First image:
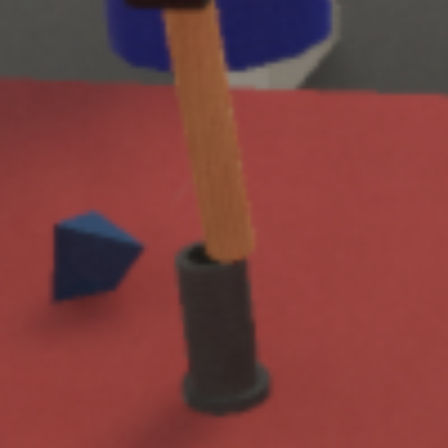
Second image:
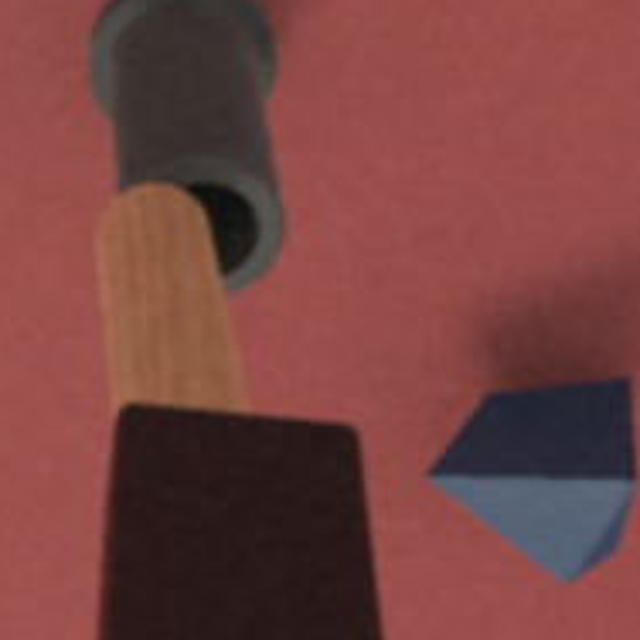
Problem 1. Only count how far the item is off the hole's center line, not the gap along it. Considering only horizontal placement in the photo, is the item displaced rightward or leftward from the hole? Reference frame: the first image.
It's displaced rightward.

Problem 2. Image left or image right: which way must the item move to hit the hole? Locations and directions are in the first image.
Image left

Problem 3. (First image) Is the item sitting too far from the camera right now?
No

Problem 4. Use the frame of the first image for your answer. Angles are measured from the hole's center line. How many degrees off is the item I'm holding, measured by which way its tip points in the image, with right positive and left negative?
3°

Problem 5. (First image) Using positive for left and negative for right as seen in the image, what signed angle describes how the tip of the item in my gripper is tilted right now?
-3°

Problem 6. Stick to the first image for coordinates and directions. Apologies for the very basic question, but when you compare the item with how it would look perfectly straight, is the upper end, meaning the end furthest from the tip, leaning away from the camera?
No

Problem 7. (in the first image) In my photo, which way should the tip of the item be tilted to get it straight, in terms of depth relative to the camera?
Toward the camera
